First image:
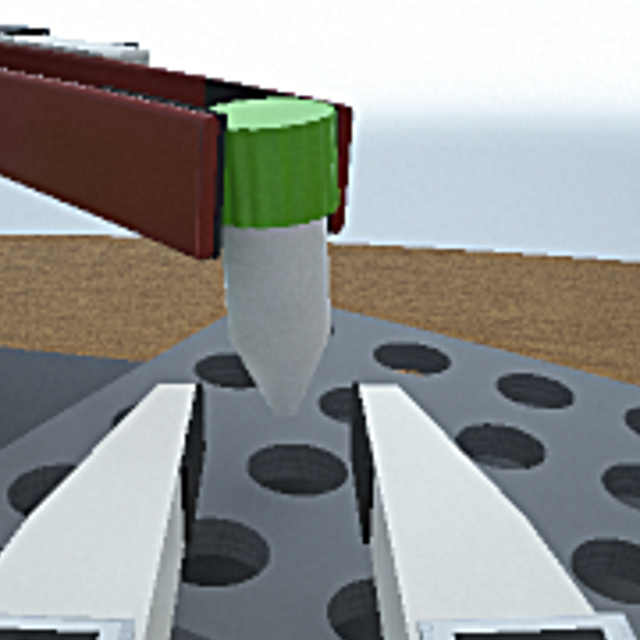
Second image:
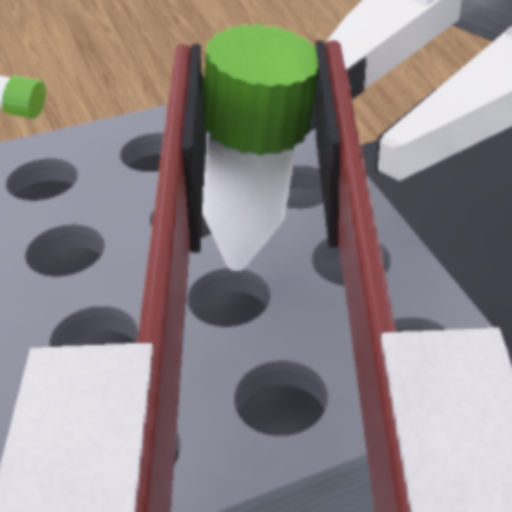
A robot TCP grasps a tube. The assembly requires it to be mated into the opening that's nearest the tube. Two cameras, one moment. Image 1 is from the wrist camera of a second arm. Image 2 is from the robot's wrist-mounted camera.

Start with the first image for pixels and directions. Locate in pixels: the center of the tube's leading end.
(285, 411)
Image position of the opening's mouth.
(297, 468)
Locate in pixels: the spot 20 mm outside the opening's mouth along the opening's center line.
(307, 361)
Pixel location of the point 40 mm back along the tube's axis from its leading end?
(269, 177)
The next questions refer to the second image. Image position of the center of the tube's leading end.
(236, 263)
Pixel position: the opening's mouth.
(228, 296)
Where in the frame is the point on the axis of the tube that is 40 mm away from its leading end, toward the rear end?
(257, 100)
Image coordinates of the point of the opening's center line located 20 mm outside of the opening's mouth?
(224, 221)
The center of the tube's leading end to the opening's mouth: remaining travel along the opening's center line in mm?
11 mm
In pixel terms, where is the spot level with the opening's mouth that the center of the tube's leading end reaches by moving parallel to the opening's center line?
(238, 302)
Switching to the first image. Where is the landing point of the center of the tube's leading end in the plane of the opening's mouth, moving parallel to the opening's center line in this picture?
(280, 467)
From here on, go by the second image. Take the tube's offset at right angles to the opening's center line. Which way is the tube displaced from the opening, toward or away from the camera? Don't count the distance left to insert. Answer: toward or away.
toward
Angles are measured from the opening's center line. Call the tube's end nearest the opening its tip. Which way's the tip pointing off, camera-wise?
Away from the camera.
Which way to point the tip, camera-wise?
Toward the camera.
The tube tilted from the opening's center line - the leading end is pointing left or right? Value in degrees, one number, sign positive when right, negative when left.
-7.7
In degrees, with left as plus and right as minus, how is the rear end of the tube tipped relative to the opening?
-7.7°
